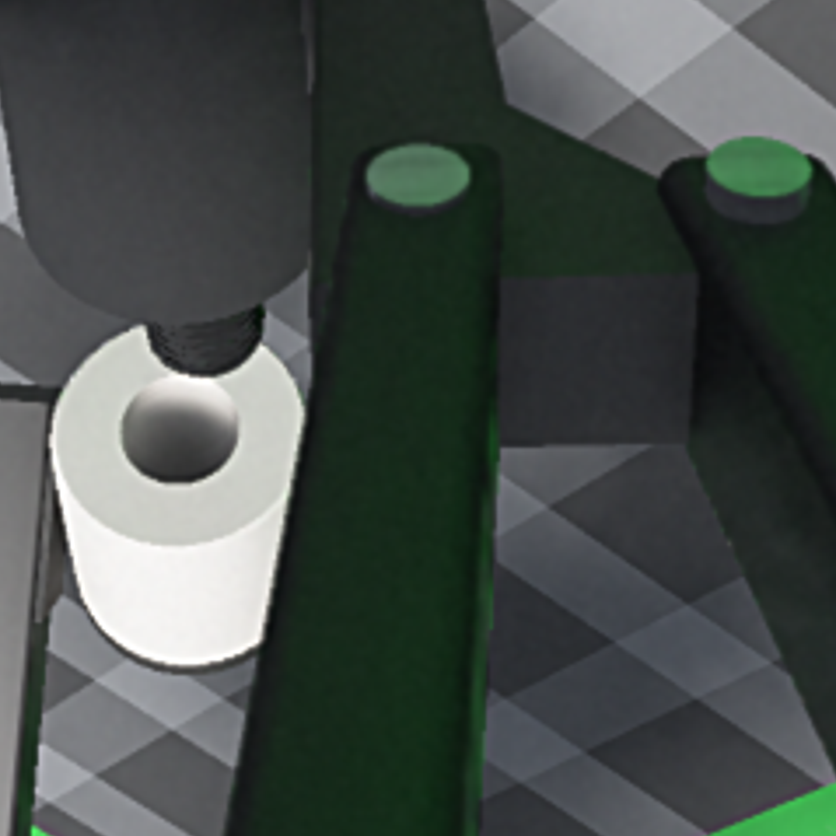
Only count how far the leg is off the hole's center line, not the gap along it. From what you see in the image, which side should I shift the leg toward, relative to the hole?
The left

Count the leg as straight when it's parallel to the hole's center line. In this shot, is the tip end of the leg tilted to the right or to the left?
It's tilted to the right.

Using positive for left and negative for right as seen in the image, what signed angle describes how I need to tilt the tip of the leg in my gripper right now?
2°

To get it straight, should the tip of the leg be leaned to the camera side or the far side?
Lean it 2° to the camera side.
